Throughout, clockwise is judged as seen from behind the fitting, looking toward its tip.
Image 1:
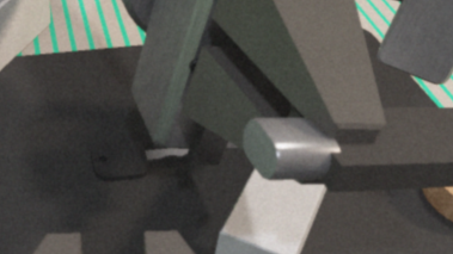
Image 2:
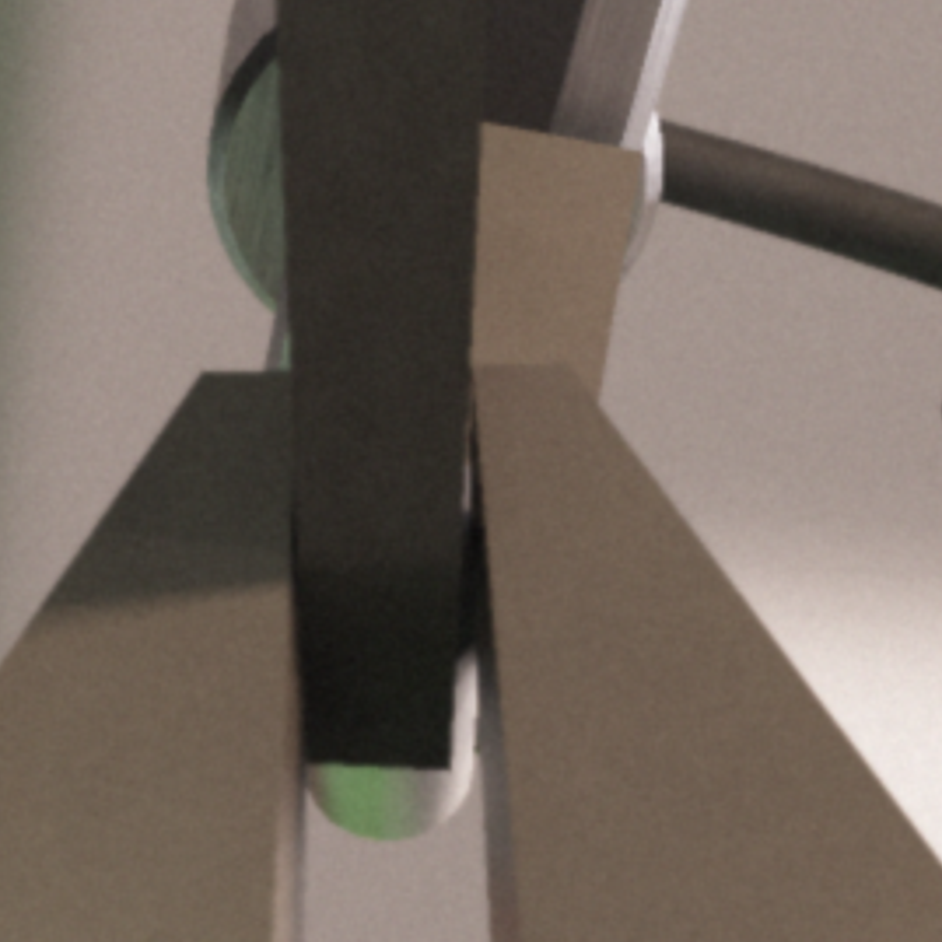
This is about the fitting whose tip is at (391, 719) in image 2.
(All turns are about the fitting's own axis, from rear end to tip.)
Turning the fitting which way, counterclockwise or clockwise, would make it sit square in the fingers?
counterclockwise
